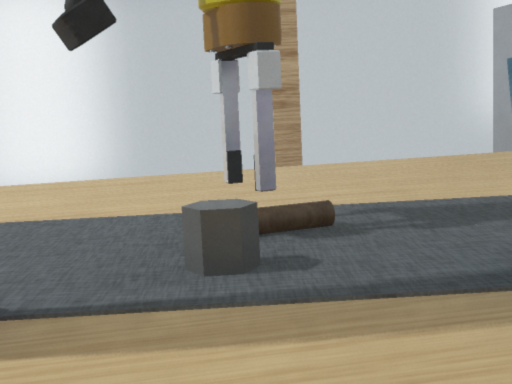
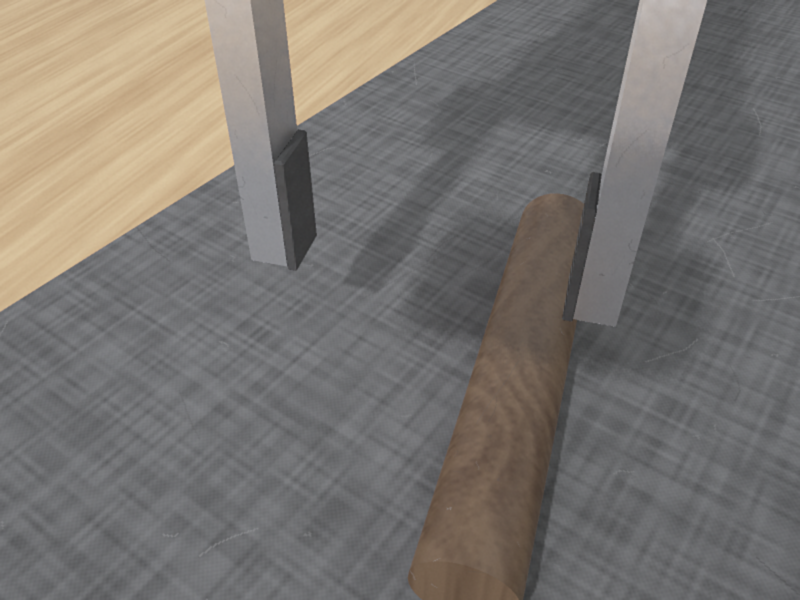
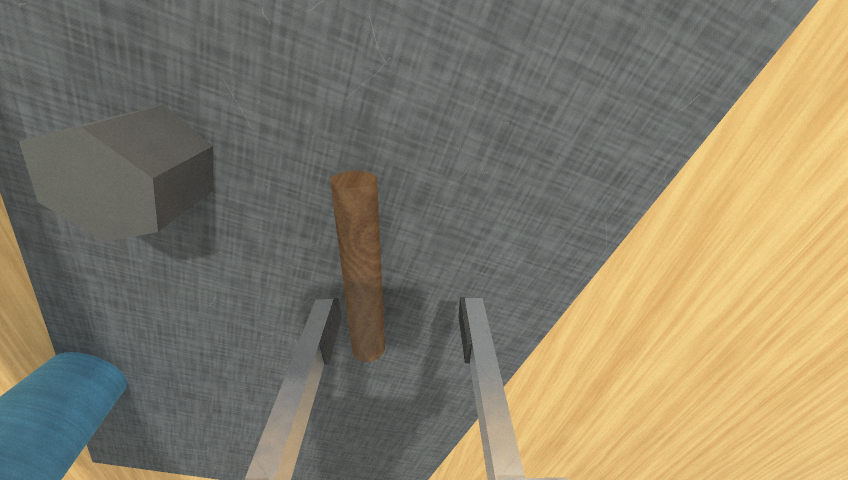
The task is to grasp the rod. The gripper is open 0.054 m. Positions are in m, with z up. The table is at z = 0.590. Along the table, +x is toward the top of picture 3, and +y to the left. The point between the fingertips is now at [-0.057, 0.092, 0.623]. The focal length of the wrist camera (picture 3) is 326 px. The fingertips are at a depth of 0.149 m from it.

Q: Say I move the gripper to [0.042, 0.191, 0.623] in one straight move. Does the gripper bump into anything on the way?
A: Yes

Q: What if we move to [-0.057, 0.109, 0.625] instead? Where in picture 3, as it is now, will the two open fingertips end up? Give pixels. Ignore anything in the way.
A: [300, 310] and [420, 309]

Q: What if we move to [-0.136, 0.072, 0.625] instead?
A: [392, 409] and [485, 408]
